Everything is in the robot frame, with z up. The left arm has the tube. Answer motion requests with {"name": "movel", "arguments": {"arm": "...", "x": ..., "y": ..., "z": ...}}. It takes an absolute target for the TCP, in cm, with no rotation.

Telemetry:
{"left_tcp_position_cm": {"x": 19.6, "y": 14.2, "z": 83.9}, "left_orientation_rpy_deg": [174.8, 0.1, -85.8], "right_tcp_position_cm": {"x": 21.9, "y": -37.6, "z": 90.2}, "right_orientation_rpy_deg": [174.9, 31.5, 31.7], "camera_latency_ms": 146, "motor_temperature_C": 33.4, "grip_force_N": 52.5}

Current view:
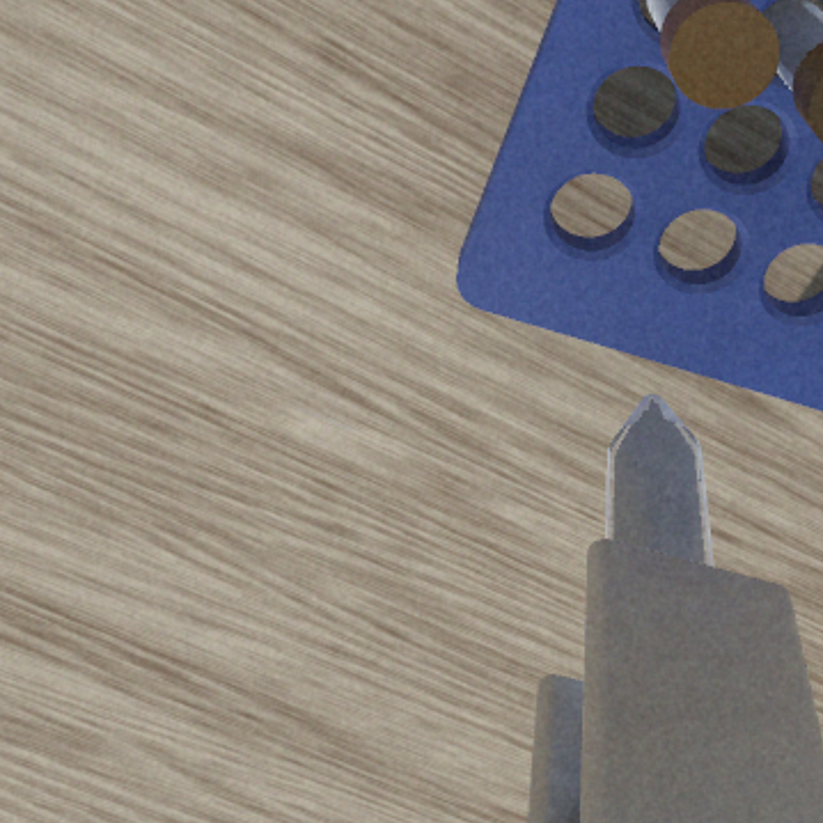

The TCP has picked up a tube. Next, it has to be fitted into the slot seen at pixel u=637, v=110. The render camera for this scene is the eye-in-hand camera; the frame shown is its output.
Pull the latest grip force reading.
52.5 N
